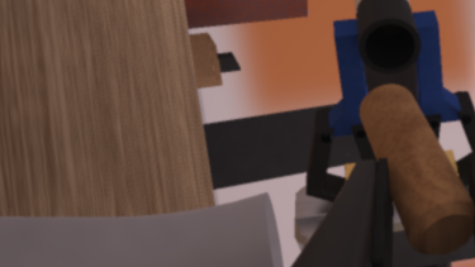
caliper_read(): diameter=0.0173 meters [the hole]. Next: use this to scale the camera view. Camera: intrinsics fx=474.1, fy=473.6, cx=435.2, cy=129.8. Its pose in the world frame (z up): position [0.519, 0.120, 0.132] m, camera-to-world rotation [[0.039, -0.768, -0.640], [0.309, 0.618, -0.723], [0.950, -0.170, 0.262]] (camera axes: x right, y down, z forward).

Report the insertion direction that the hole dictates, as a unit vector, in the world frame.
[-0.02, -0.99, 0.15]
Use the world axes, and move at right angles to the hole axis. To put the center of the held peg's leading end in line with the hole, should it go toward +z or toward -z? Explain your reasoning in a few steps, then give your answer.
Move to the right ≈ 4.4 mm, along [0.11, 0.15, 0.98]
Move away from the viewer ≈ -2.1 mm, along [-0.99, 0.04, 0.11]
z: 4.4 × 0.98 + -2.1 × 0.11 = 4.1 mm
Answer: +z
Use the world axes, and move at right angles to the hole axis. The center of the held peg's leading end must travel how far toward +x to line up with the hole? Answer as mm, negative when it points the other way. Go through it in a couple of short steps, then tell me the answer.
Move to the right ≈ 4.4 mm, along [0.11, 0.15, 0.98]
Move away from the viewer ≈ -2.1 mm, along [-0.99, 0.04, 0.11]
x: 4.4 × 0.11 + -2.1 × -0.99 = 2.6 mm
Answer: 2.6
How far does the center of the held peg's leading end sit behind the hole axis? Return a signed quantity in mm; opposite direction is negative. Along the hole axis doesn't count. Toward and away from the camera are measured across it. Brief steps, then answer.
Tip at [385, 104], hole at [390, 47]
Gap along the axis ≈ 30.2 mm
Pushed straight in, it lands at [378, 54]
Its miss has a component of 5.4 px away from the viewer
Scale that way ≈ 2.57 px/mm
Offset = 5.4 / 2.57 = 2.1 mm
Answer: 2.1
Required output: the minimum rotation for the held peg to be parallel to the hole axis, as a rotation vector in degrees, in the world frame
[-10, 0, 1]
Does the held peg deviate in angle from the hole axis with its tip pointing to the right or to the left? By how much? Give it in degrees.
Left, 10 degrees
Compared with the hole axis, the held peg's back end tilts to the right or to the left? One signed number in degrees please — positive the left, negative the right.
-10
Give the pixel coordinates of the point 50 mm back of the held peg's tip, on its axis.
[444, 228]
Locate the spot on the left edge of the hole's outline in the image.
[365, 51]
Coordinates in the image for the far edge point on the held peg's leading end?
[388, 121]
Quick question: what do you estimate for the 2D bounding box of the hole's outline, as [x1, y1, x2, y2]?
[364, 24, 415, 68]
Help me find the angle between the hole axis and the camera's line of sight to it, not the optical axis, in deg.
29 degrees
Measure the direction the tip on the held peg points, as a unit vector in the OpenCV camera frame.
[-0.34, -0.58, 0.74]
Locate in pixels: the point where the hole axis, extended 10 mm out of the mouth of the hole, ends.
[393, 62]
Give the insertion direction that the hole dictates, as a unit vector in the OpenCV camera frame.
[-0.16, -0.62, 0.77]
